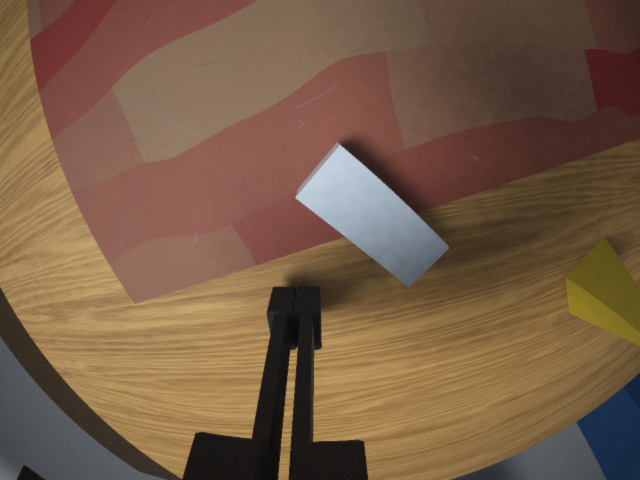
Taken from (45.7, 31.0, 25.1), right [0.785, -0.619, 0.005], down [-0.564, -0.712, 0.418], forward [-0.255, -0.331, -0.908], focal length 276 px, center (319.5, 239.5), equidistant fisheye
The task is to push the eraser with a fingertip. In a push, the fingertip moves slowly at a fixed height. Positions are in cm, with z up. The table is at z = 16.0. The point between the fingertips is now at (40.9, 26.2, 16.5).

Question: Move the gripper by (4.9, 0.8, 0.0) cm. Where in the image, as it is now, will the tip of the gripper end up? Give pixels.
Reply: (391, 217)

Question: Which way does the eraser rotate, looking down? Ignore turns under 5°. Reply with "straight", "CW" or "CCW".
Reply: CCW
